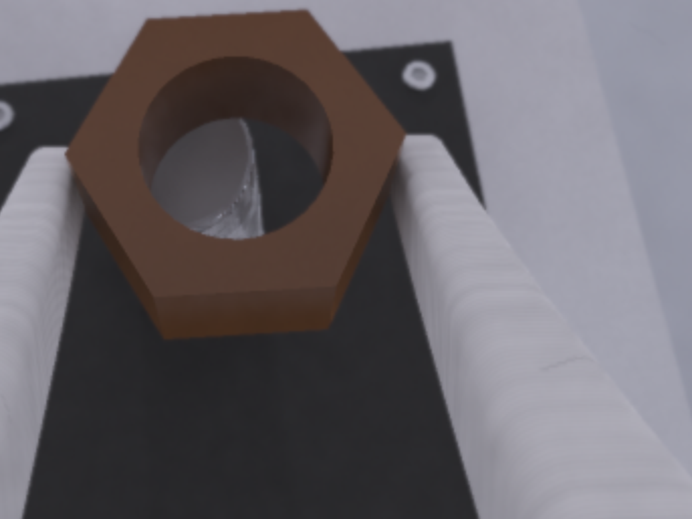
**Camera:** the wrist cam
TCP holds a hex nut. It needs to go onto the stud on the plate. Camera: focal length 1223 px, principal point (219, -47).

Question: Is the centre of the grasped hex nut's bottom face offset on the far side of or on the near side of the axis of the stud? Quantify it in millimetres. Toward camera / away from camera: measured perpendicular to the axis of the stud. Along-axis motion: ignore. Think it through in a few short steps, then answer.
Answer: Bottom at (237, 199), stud at (175, 154)
Gap along the axis ≈ 1.0 mm
Pushed straight on, it lands at (237, 203)
Its miss has a component of 59.8 px to the near side
Scale that way ≈ 9.59 px/mm
Offset = 59.8 / 9.59 = 6.2 mm
Answer: Near side, 6.2 mm
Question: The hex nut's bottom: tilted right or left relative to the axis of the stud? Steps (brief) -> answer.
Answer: Bottom at (237, 199)
10 mm back along its center line: (236, 159)
If it were straight, that would be at (231, 157)
The difference has a component of 3.8 px right
At about 11.25 px/mm, that's 3.8 / 11.25 = 0.3 mm
Its upper end leans asin(0.3 / 10) = 2° that way, so its bottom points left
Answer: Left
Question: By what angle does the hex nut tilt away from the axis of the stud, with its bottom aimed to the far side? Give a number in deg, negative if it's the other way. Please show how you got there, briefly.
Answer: Bottom at (237, 199)
10 mm back along its center line: (236, 159)
If it were straight, that would be at (231, 157)
The difference has a component of 2.7 px to the near side
At about 10.48 px/mm, that's 2.7 / 10.48 = 0.3 mm
Its upper end leans asin(0.3 / 10) = 2° that way, so its bottom points to the far side
Answer: 2
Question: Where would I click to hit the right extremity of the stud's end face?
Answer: (246, 140)
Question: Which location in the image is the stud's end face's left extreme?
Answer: (103, 168)
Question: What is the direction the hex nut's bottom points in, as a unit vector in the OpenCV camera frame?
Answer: [0.02, 0.52, 0.85]
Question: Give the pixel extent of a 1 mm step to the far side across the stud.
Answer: 9.3
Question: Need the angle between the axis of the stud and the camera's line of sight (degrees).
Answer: 24°
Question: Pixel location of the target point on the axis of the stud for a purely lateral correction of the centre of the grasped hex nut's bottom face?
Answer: (174, 150)
